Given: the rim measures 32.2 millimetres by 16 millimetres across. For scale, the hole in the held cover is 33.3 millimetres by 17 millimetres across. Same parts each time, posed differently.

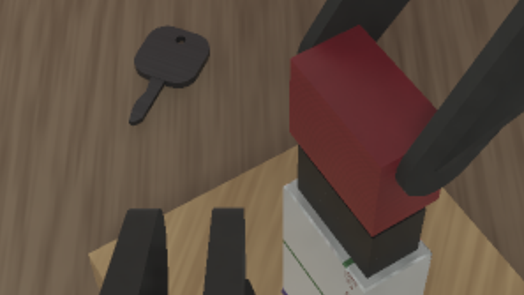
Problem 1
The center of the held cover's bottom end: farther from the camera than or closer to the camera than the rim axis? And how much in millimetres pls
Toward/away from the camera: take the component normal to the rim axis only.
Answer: 0 mm
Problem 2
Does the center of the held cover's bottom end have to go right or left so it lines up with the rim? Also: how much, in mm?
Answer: 0 mm
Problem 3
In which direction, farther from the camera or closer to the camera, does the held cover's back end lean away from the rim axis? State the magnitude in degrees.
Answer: 0°
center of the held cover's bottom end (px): [361, 165]
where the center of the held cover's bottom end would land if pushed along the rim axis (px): [360, 176]
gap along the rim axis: 5 mm

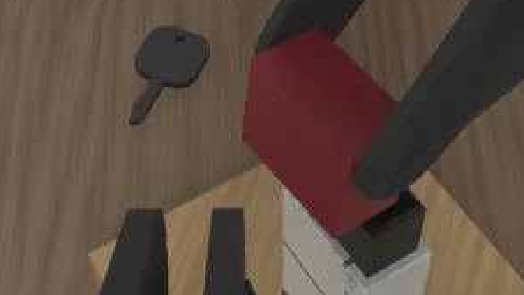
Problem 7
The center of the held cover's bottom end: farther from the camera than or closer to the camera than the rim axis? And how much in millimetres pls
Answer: 4 mm closer
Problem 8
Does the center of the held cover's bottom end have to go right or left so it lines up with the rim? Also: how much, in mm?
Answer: 11 mm right
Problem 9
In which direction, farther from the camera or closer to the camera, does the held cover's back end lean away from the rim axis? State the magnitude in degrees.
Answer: 5° farther
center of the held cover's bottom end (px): [317, 170]
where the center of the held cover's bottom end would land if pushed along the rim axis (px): [316, 187]
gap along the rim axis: 7 mm

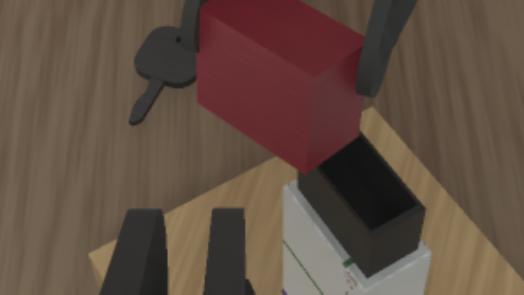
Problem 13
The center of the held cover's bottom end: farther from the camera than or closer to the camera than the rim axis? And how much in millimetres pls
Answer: 6 mm farther
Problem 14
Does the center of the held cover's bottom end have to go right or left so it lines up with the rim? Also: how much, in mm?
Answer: 21 mm right
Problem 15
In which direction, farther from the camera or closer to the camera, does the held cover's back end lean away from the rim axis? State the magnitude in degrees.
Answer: 13° farther
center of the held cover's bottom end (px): [276, 120]
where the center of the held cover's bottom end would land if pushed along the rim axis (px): [276, 150]
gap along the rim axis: 13 mm

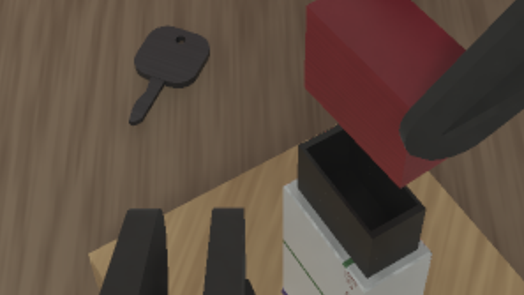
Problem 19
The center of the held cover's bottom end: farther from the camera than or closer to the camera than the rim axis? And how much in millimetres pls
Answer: 3 mm farther
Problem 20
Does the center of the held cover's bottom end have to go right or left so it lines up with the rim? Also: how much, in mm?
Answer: 4 mm left
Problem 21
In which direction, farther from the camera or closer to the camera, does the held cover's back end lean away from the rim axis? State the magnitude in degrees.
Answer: 0°
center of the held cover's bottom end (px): [382, 116]
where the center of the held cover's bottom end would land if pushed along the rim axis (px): [376, 167]
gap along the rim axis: 21 mm

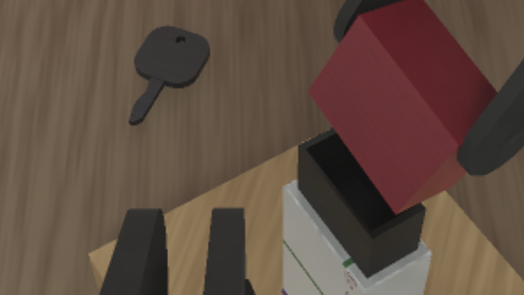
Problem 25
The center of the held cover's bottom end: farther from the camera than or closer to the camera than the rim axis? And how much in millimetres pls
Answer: 1 mm closer
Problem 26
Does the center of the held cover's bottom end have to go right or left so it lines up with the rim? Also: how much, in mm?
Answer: 3 mm left
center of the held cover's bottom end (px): [379, 139]
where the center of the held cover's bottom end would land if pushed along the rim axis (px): [374, 180]
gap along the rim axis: 17 mm
